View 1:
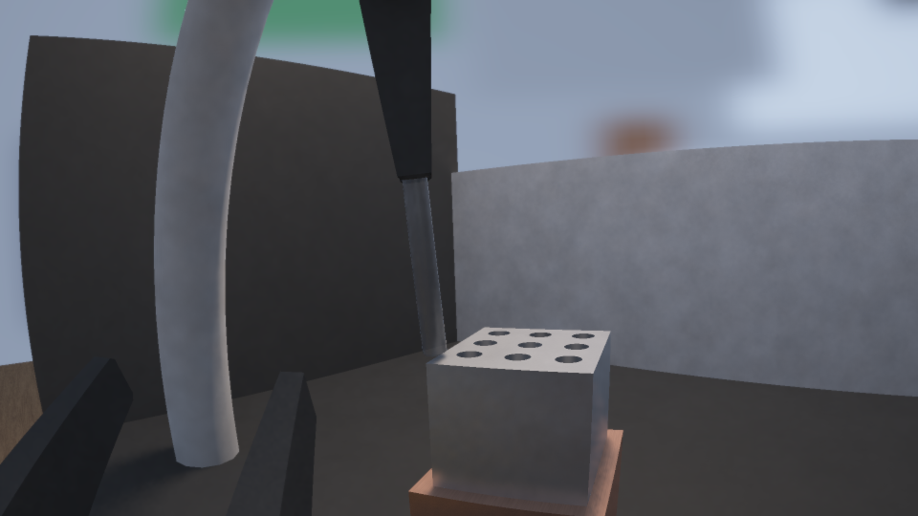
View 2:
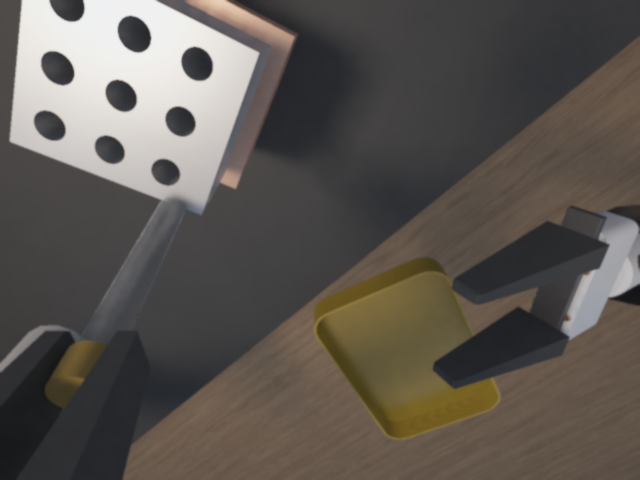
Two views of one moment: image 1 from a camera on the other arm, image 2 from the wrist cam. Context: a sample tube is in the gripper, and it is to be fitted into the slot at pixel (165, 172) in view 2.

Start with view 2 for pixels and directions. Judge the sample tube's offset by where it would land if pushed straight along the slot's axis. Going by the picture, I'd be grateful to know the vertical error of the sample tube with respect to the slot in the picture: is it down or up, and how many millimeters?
Down, 17.5 mm
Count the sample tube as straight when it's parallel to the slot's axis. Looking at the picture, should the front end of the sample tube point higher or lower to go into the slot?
lower
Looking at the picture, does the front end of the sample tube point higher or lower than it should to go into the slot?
higher
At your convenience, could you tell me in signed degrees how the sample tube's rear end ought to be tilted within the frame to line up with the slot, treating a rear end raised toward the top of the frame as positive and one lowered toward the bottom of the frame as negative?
+4°
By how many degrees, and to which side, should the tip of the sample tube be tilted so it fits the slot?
2° to the right
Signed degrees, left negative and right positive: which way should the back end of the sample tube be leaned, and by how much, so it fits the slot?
-2°
